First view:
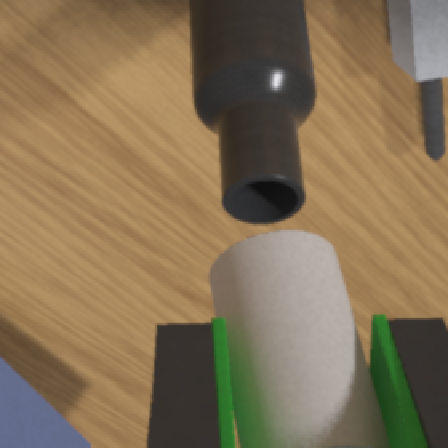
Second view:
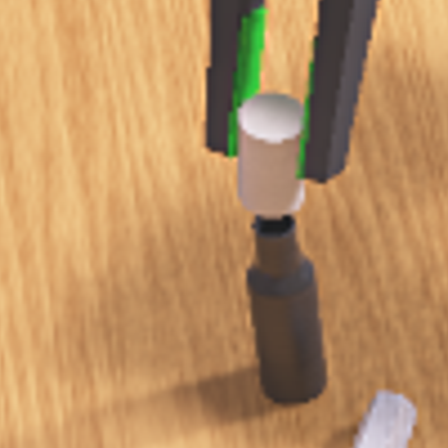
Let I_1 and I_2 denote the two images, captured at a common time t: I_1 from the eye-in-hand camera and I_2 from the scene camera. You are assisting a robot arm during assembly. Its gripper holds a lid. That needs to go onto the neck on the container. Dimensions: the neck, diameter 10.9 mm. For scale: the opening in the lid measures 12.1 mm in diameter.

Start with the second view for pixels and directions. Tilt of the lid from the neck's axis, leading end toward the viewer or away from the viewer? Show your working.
Leading end at [271, 194]
20 mm back along its center line: [272, 136]
If it were straight, that would be at [263, 132]
The difference has a component of 3.8 px toward the viewer
At about 2.85 px/mm, that's 3.8 / 2.85 = 1.3 mm
Its tail end leans asin(1.3 / 20) = 4° that way, so its leading end points away from the viewer
Answer: Away
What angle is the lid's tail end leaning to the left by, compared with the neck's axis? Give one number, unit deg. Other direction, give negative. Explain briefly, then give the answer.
Leading end at [271, 194]
20 mm back along its center line: [272, 136]
If it were straight, that would be at [263, 132]
The difference has a component of 8.5 px to the right
At about 4.27 px/mm, that's 8.5 / 4.27 = 2.0 mm
Its tail end leans asin(2.0 / 20) = 6° that way, so its leading end points to the left
Answer: -6
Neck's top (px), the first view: [263, 201]
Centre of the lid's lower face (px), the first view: [272, 266]
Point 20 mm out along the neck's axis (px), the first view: [276, 340]
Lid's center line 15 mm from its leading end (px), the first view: [298, 377]
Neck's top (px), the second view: [274, 223]
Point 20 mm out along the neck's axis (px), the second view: [266, 163]
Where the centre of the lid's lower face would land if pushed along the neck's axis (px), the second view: [275, 223]
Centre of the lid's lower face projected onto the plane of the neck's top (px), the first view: [266, 201]
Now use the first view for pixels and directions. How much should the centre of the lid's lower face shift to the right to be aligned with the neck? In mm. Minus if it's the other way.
-0.3
